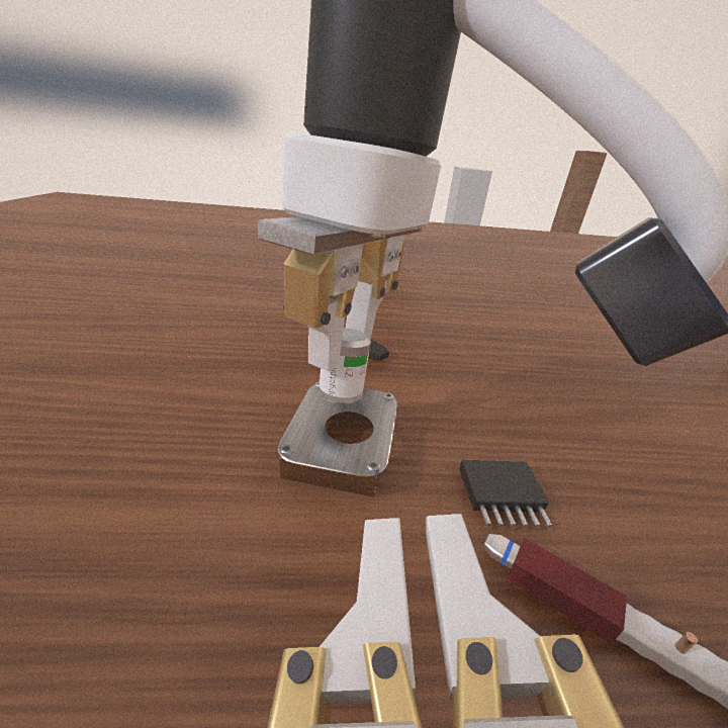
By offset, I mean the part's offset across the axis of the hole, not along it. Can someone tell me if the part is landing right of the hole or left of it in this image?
It's landing left of it.

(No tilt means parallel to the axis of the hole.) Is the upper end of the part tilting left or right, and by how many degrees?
Right, 3 degrees

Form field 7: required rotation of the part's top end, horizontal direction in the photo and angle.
Left, 3°

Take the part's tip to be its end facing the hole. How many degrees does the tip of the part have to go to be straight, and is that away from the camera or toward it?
7°, away from the camera

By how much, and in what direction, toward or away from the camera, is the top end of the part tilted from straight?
7° away from the camera

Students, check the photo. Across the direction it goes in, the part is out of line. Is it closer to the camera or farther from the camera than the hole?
Farther

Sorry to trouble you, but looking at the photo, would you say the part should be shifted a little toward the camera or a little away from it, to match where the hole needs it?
toward
